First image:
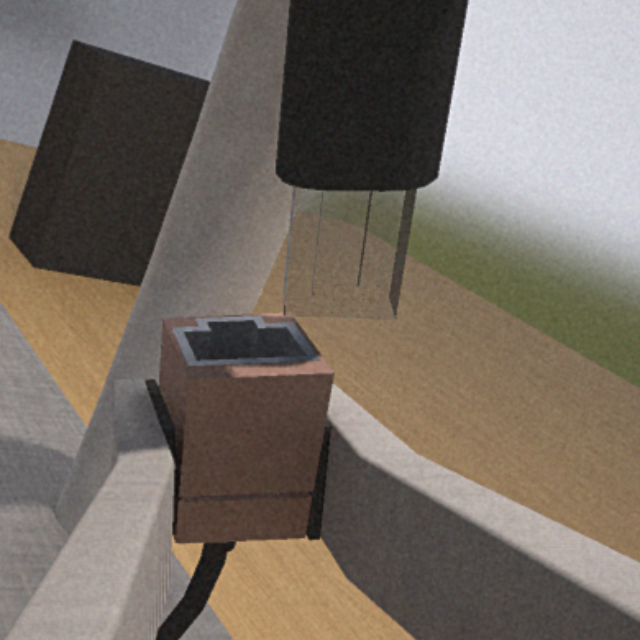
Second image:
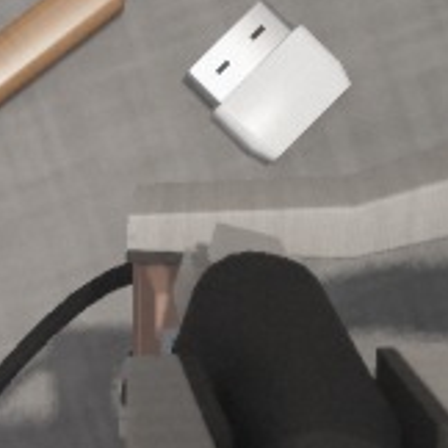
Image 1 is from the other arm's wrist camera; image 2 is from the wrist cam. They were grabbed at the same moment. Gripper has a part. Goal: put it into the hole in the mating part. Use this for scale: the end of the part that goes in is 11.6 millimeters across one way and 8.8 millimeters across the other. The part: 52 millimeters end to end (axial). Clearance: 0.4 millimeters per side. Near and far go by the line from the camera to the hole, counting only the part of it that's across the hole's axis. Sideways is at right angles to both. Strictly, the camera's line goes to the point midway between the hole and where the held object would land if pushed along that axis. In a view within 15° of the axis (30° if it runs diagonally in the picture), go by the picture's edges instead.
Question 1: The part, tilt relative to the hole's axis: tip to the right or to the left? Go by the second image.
right
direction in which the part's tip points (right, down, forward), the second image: [0.09, -0.38, 0.92]
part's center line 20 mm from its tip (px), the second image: [255, 349]
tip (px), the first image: [336, 308]
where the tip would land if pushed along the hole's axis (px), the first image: [331, 338]
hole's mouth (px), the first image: [242, 343]
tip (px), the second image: [229, 280]
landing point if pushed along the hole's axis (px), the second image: [223, 270]
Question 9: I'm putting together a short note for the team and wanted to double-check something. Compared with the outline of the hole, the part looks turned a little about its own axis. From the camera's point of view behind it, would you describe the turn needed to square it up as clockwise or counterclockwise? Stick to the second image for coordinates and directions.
Counterclockwise
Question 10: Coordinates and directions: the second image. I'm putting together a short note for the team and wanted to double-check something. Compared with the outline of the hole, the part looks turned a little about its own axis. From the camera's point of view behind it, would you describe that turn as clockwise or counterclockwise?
Clockwise
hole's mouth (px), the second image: [225, 360]
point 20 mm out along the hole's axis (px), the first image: [262, 173]
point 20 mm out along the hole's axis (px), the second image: [261, 432]
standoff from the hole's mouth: 4 mm
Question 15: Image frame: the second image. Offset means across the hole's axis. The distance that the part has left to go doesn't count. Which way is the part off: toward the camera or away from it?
Toward the camera, 9 mm.
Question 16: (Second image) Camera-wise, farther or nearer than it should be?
Nearer
